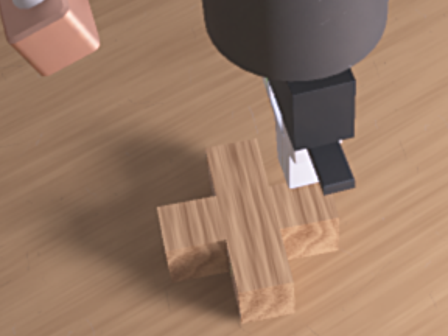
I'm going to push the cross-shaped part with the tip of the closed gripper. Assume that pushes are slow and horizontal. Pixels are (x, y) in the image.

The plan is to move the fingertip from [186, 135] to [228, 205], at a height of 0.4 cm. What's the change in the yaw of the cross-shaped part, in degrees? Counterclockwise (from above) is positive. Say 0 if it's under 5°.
0
